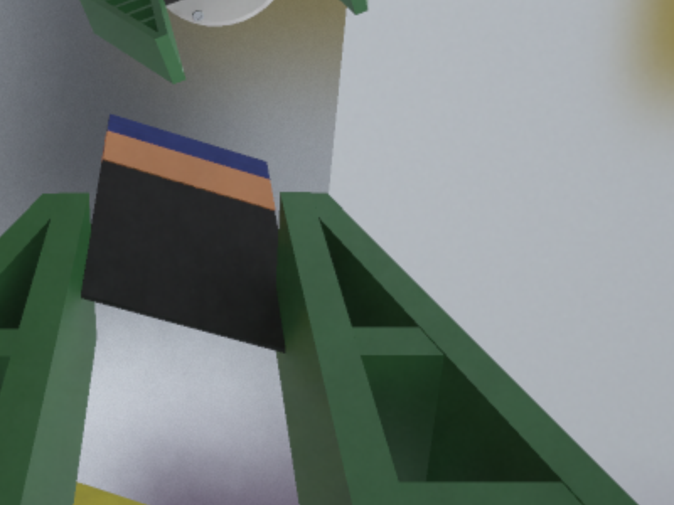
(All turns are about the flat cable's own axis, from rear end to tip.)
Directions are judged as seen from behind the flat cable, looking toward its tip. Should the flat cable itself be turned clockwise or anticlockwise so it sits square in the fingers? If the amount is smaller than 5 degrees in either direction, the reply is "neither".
anticlockwise
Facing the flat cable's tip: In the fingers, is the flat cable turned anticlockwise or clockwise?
anticlockwise
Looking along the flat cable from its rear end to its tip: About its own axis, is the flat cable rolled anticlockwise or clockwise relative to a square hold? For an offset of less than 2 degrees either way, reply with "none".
clockwise
